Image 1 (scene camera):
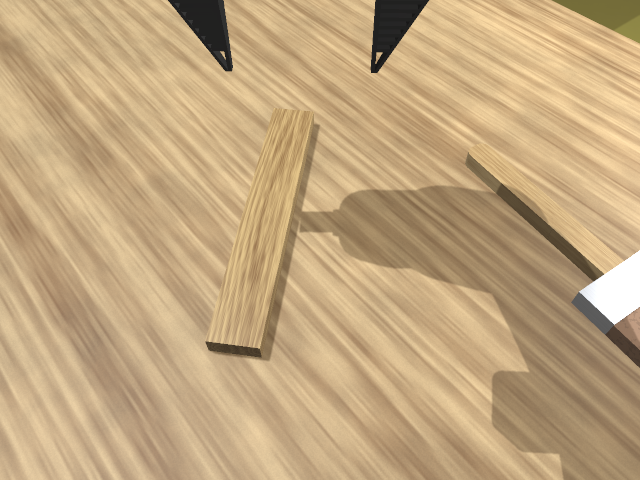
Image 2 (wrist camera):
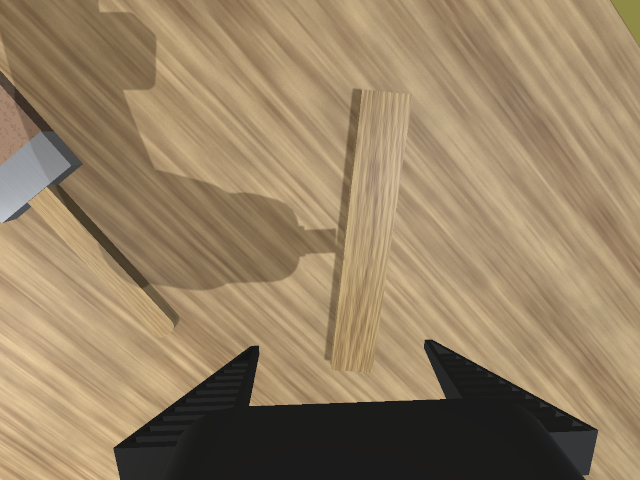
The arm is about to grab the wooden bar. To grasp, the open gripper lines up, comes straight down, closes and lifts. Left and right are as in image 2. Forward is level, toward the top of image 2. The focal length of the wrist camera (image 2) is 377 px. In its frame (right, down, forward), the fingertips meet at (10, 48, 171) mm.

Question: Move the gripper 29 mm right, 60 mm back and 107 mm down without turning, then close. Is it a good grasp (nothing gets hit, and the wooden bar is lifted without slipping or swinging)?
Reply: Yes.
